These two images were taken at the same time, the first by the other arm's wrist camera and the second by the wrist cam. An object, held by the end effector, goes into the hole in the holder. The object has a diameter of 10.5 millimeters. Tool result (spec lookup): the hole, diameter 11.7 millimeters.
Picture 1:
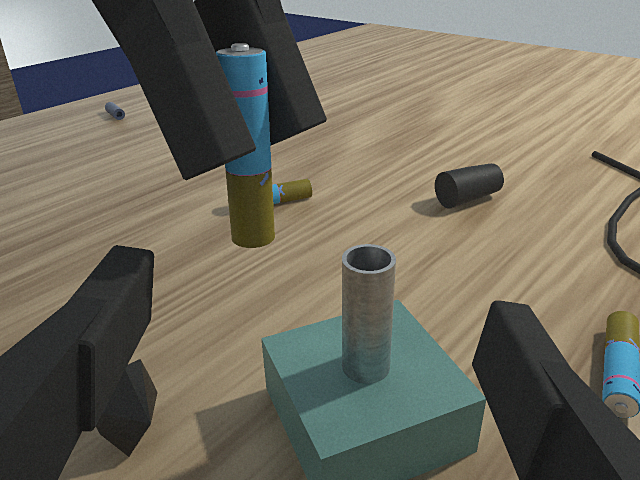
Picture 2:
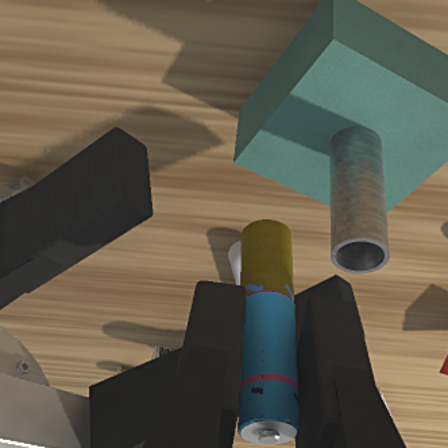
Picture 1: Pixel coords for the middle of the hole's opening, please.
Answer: [368, 258]
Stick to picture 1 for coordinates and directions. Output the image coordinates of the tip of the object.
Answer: [253, 239]
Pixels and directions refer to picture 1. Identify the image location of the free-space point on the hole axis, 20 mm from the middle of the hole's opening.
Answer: [370, 189]
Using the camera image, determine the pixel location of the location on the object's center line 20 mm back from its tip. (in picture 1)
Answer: [248, 160]
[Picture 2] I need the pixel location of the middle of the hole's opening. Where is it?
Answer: [360, 256]
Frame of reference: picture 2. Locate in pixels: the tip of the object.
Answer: [266, 234]
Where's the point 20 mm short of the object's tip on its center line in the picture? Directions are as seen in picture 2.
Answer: [267, 314]
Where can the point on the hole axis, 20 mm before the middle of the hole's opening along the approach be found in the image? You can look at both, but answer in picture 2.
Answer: [362, 328]
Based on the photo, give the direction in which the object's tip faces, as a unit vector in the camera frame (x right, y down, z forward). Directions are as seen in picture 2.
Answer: [-0.01, -0.77, 0.63]
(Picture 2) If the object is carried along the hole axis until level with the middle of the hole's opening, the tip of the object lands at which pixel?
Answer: [268, 198]
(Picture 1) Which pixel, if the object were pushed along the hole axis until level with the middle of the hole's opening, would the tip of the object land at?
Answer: [256, 273]
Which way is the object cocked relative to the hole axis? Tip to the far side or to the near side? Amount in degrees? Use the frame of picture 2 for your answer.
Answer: 1° to the far side
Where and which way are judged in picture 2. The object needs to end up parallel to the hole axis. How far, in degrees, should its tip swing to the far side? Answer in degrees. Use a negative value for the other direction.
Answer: -1
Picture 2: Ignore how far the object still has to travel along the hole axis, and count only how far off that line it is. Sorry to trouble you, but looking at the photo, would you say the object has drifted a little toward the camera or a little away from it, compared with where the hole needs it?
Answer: toward
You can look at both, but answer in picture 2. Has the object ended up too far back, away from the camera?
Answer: No
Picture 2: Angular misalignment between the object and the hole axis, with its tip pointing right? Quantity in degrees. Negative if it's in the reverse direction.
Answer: -4
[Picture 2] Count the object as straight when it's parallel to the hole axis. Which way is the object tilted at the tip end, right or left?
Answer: Left
